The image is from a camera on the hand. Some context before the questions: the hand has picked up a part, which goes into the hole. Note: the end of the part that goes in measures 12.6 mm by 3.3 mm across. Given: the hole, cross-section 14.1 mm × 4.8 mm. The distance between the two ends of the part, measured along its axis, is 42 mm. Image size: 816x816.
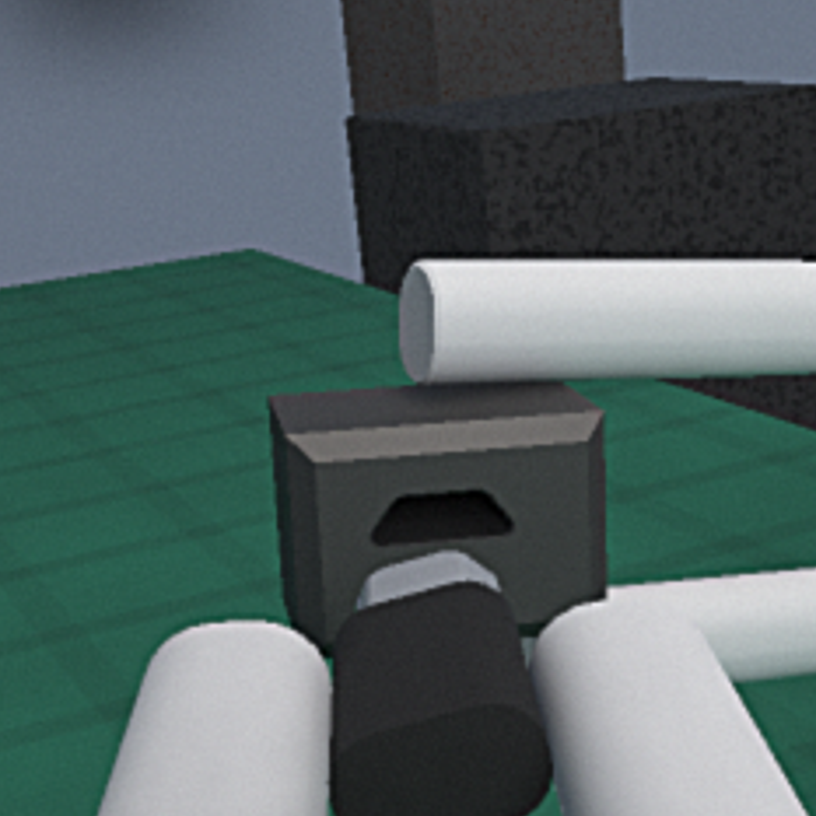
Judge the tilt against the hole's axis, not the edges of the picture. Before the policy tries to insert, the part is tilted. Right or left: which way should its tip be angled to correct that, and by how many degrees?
Left, 7.4 degrees
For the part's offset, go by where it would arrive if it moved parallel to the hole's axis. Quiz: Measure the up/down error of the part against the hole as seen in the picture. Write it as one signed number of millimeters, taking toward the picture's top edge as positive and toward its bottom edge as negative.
+1.2 mm
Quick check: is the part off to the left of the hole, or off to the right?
It's off to the left.
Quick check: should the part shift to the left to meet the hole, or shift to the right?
It should shift to the right.
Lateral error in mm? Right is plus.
-6.2 mm
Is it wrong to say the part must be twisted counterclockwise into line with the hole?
Yes
